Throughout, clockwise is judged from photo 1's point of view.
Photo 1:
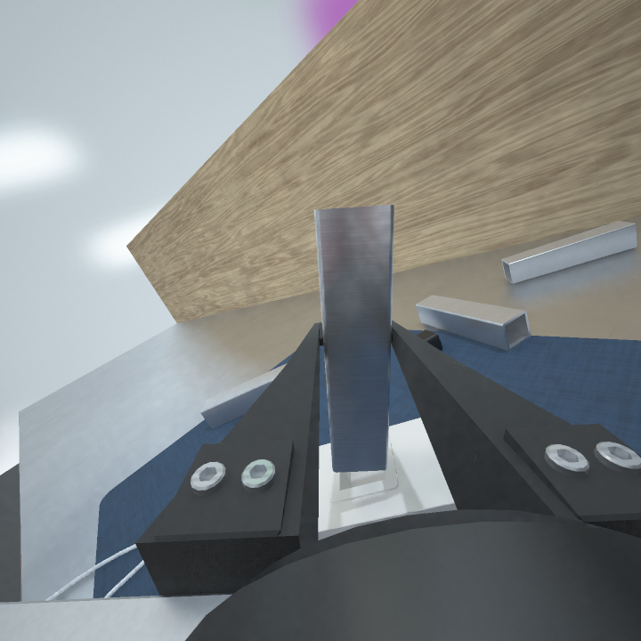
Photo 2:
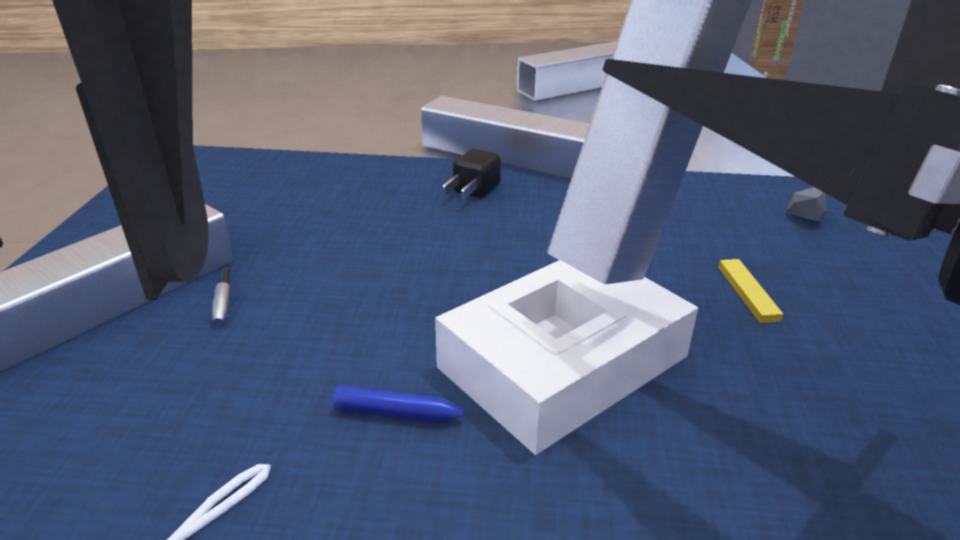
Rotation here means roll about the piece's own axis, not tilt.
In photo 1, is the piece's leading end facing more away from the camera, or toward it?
Away
